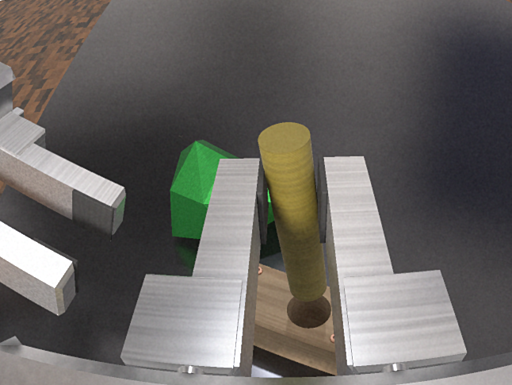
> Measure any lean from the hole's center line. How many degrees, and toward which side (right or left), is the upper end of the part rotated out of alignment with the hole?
6° to the left
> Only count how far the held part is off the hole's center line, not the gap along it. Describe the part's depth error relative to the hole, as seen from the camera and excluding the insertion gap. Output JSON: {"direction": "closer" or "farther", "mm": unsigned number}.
{"direction": "farther", "mm": 6.6}
